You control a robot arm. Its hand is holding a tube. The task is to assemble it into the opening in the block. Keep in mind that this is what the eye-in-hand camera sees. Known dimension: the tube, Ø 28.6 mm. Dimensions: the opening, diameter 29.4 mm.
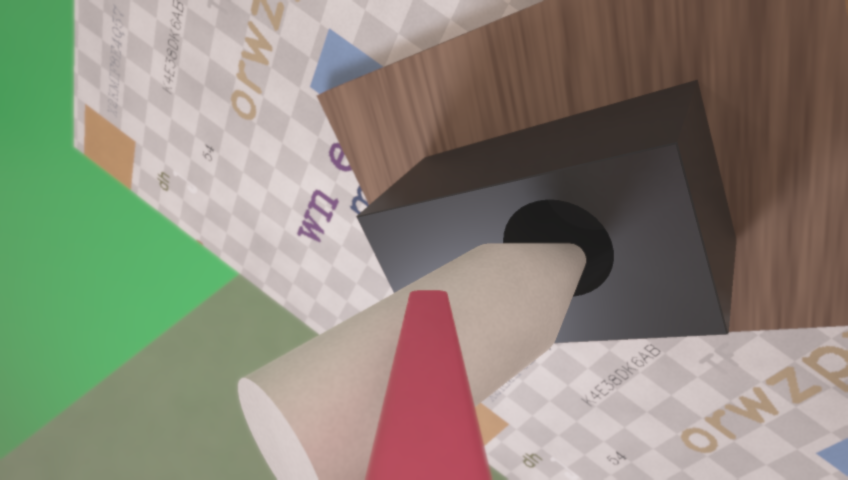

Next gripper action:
Tilt the tube's back end 20 deg to the right and 6 deg toward the viewer, pivoting on its leading end. Shift the tube 4.8 mm to the left and 1.7 mm away from the viewer. Then guide it straight in.
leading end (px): (574, 256)
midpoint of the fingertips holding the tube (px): (428, 363)
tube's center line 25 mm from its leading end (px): (509, 299)
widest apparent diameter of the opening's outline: 114 px
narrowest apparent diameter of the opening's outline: 93 px
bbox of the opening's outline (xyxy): [503, 199, 613, 296]
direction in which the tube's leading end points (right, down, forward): [0.74, -0.38, 0.56]
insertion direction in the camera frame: [0.44, -0.50, 0.75]
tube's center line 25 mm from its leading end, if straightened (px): (546, 313)
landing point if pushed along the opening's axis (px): (575, 253)
